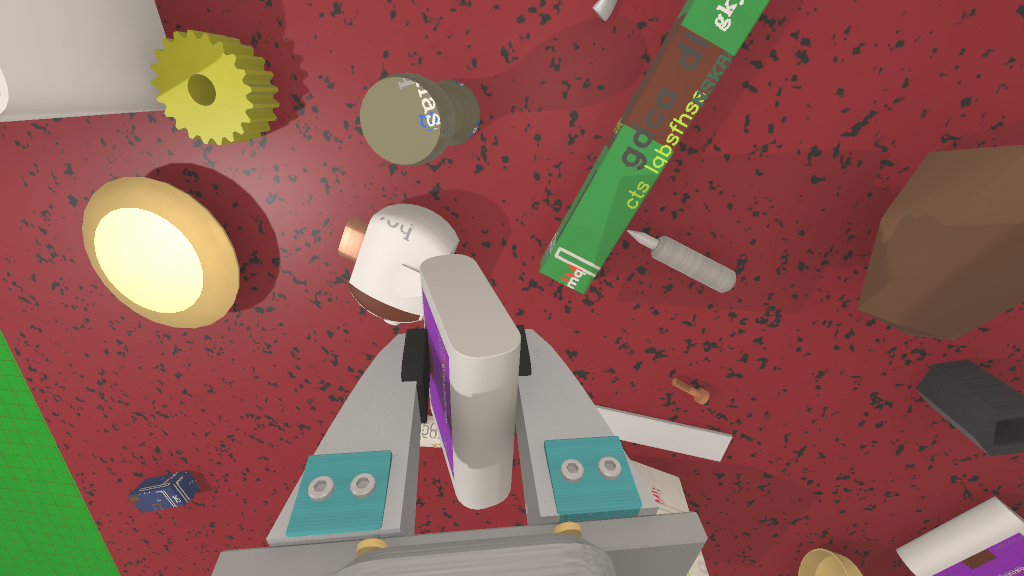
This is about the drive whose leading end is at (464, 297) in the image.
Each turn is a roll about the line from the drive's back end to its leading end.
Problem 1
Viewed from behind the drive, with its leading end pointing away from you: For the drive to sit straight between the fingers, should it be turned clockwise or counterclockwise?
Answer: counterclockwise
